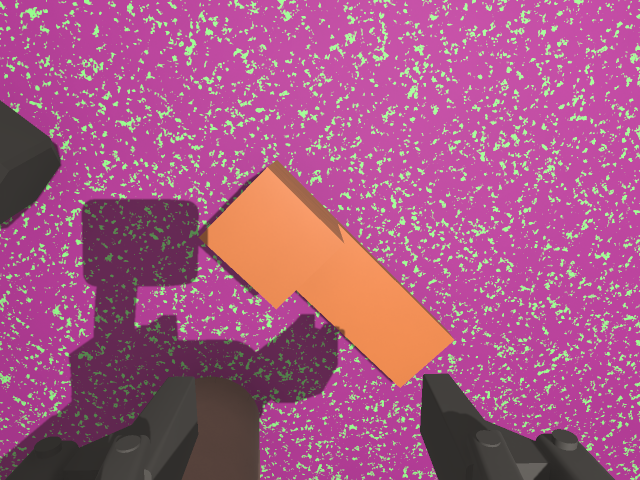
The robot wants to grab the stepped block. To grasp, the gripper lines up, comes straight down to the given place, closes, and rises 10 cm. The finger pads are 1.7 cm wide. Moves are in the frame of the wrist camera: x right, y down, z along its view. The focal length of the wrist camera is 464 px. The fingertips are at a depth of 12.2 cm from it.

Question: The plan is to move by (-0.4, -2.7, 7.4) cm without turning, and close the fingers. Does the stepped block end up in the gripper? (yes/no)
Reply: no

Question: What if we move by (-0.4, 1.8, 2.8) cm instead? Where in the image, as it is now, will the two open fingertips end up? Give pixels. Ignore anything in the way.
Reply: (207, 430) and (390, 428)

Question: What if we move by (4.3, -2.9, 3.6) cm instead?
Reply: (352, 283) and (525, 282)

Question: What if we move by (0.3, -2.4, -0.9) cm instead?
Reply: (200, 318) and (442, 316)

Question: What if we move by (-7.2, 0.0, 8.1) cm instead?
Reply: (79, 339) and (216, 338)

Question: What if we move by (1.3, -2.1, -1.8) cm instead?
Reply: (232, 343) and (497, 341)

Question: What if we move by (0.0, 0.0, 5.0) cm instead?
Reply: (232, 357) and (391, 356)

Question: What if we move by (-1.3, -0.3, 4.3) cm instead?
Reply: (191, 355) and (357, 353)

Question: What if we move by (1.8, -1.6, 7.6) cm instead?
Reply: (286, 305) and (423, 304)
